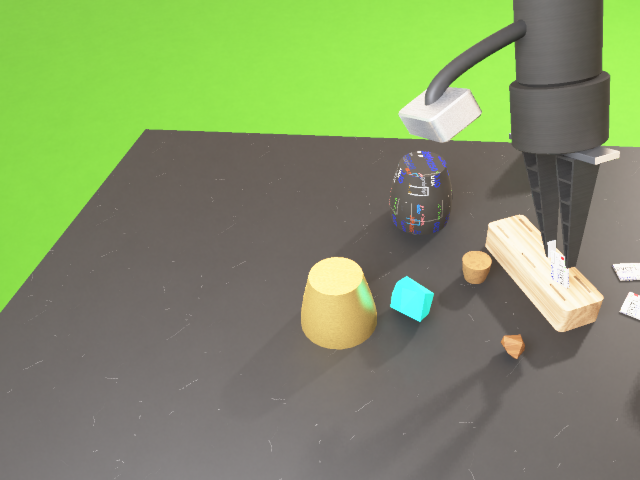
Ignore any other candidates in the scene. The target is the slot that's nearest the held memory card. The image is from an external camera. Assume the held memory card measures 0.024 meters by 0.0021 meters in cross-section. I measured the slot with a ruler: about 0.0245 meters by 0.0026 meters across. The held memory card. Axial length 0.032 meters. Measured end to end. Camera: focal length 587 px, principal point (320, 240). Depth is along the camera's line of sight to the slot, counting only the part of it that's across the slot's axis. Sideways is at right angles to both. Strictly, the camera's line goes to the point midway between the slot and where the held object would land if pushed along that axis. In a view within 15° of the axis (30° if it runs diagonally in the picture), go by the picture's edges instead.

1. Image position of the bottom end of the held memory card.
(560, 283)
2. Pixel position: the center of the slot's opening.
(557, 291)
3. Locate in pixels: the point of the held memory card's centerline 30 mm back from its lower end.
(559, 256)
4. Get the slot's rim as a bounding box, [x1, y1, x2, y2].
[549, 283, 566, 300]
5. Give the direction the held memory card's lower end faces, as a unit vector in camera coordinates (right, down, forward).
[0.17, 0.90, 0.39]
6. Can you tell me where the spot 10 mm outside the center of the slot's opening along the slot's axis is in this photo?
(559, 284)
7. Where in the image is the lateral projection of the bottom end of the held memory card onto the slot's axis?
(560, 283)
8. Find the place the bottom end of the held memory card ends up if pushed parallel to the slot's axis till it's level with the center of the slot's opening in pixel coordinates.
(557, 291)
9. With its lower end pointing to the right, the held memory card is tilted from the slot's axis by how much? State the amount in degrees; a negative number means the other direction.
+13
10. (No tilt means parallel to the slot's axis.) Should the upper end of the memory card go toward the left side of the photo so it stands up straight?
No
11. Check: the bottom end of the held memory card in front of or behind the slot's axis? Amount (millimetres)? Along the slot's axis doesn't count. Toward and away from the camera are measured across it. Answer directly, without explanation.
0 mm
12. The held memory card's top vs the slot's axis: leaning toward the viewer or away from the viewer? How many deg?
away, 13°
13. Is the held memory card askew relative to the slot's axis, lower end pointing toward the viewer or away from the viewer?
toward
